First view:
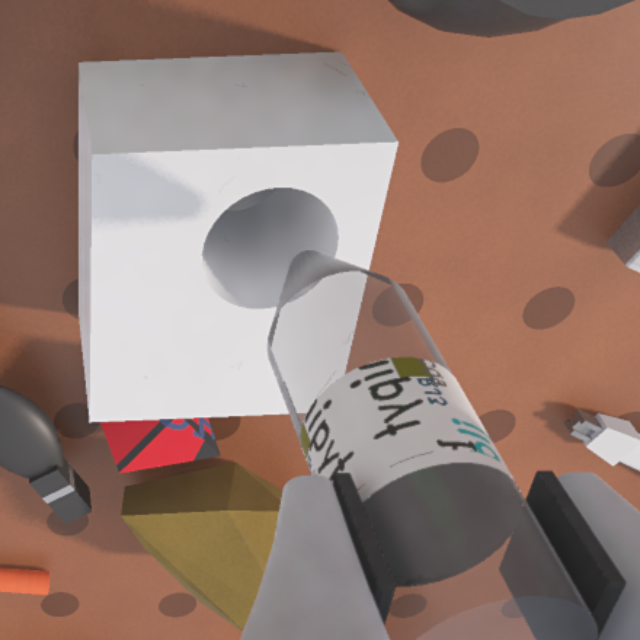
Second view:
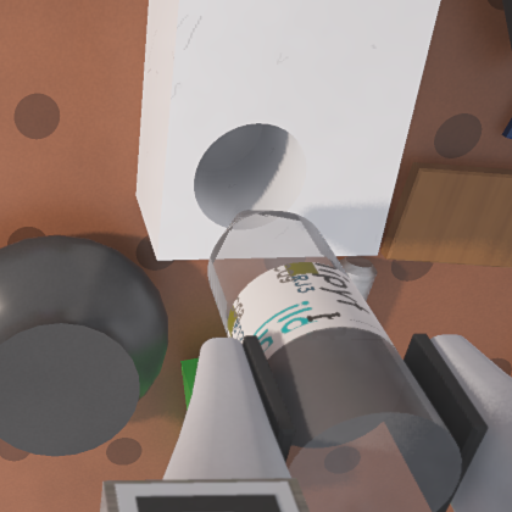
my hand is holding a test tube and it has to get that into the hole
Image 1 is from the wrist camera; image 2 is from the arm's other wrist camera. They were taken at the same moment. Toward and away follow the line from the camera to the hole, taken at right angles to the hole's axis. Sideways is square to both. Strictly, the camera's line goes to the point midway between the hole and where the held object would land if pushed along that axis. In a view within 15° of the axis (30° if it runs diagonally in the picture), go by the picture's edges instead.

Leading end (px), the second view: (246, 222)
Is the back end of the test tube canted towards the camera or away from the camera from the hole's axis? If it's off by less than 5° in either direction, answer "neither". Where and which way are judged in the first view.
neither
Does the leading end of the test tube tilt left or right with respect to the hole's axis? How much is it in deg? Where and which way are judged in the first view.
Left, 2°
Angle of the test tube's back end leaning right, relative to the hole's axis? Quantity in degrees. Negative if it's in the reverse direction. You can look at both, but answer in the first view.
2
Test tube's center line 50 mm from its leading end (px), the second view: (313, 362)
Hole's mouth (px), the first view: (269, 251)
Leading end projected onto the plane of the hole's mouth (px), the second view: (232, 198)
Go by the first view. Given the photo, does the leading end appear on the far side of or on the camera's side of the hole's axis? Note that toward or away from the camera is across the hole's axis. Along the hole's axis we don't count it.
Camera's side
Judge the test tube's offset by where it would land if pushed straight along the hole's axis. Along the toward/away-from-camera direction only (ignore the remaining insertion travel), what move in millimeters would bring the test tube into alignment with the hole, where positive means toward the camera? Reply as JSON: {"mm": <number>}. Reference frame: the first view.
{"mm": -2.6}
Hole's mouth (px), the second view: (249, 178)
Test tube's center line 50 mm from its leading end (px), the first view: (410, 486)
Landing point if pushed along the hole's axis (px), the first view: (290, 226)
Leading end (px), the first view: (306, 264)
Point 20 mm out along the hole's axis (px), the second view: (275, 218)
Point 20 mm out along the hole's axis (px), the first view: (294, 319)
